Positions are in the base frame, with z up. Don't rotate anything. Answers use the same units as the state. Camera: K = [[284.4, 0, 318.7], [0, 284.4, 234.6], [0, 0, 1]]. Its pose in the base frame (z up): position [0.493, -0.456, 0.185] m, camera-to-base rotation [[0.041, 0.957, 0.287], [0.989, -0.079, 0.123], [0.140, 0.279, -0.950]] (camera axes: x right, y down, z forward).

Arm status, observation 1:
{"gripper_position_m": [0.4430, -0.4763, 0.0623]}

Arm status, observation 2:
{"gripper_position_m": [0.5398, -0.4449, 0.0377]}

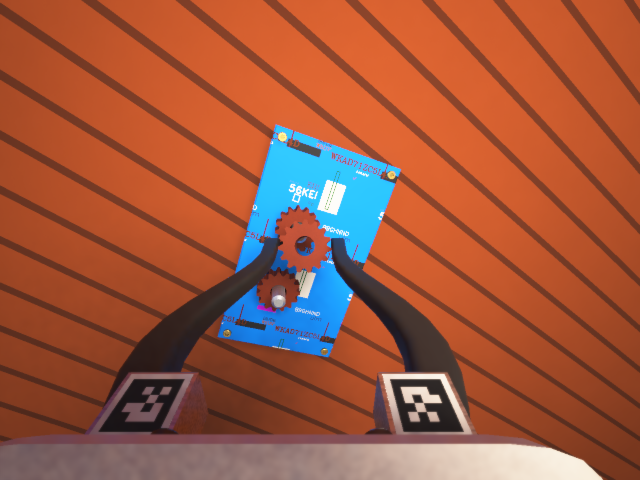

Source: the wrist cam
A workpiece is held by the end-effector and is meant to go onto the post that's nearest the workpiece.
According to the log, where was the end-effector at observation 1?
[0.4430, -0.4763, 0.0623]
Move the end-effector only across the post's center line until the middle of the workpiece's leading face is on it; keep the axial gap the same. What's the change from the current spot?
[-0.0043, -0.0026, 0.0000]
